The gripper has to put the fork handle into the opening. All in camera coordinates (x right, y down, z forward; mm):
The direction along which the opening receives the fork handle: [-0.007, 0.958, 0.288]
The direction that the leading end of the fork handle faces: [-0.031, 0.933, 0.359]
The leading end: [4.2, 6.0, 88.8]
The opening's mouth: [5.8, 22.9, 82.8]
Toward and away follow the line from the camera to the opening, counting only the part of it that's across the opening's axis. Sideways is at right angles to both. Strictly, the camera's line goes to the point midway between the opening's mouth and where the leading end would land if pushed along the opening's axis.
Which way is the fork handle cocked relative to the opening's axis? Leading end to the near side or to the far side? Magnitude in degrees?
4° to the far side
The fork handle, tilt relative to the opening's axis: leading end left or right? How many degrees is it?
2° left
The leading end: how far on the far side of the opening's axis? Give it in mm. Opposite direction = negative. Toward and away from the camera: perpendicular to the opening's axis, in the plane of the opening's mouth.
10.4
